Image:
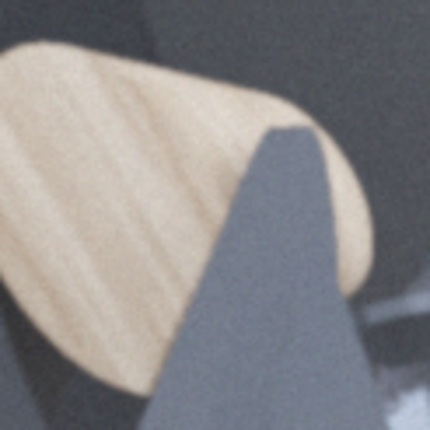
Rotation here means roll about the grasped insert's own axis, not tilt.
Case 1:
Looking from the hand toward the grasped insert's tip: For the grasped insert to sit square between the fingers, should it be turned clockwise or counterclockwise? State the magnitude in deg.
clockwise, 30°
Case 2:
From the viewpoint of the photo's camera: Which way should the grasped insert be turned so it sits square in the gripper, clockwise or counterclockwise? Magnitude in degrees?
clockwise, 30°
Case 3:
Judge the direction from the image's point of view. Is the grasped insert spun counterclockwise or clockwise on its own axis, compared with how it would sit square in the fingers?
counterclockwise
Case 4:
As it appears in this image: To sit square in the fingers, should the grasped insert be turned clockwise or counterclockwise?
clockwise
